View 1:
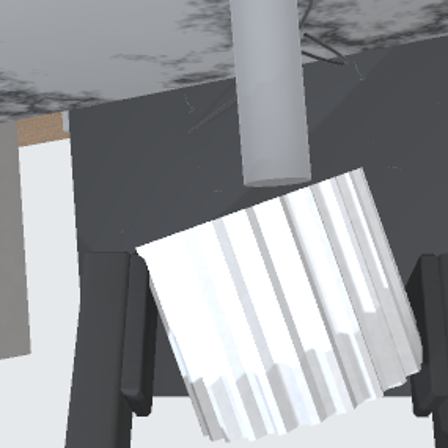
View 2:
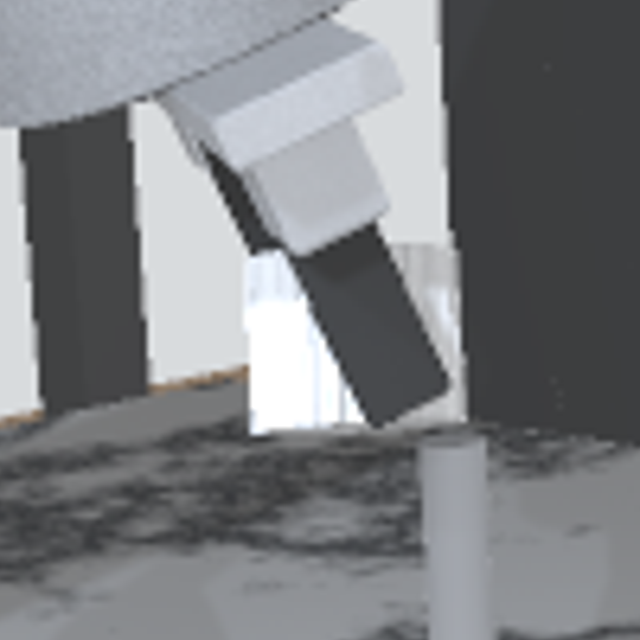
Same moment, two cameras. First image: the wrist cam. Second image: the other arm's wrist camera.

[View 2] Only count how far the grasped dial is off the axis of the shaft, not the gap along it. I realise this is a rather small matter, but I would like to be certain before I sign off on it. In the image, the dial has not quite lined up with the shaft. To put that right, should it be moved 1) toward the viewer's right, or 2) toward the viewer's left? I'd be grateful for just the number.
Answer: 1

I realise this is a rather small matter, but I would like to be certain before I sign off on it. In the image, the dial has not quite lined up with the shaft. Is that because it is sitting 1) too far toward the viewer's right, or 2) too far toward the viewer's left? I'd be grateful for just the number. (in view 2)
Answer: 2

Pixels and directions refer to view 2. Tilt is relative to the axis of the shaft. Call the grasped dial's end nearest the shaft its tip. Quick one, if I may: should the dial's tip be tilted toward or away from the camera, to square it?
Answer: Away

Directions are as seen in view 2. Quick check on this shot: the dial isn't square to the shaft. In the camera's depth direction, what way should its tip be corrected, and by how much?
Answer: Away from the camera, 15.9°

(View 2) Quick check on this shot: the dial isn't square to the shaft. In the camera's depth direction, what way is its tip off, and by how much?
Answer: Toward the camera, 15.9°

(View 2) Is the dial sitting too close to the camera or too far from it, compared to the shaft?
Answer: Too close

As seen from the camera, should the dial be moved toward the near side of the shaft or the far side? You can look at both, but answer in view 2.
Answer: far
